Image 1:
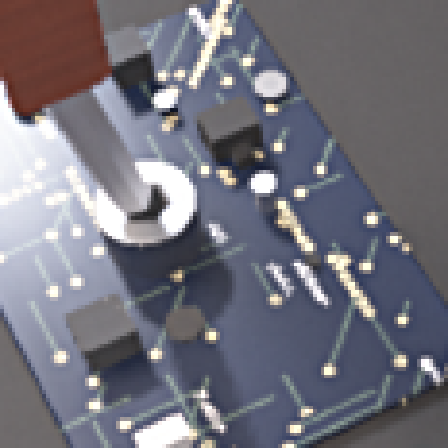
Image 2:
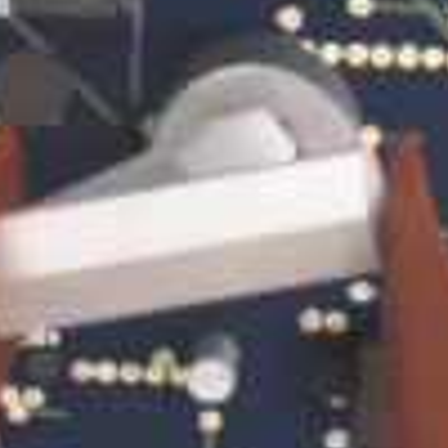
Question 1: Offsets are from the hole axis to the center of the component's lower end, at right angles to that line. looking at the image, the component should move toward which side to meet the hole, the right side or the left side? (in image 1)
the right side
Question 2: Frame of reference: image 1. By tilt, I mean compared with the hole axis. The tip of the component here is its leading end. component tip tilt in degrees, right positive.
8.1
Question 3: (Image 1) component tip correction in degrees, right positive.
-8.1
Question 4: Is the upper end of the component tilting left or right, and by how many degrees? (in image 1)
Left, 8.1 degrees
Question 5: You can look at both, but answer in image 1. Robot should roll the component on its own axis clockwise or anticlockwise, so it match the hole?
clockwise
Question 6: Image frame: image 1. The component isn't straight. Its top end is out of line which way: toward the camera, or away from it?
toward
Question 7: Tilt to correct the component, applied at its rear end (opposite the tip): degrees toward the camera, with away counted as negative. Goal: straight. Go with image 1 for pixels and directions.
-12.2°
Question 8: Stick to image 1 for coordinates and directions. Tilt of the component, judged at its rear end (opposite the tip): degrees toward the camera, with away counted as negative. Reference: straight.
12.2°
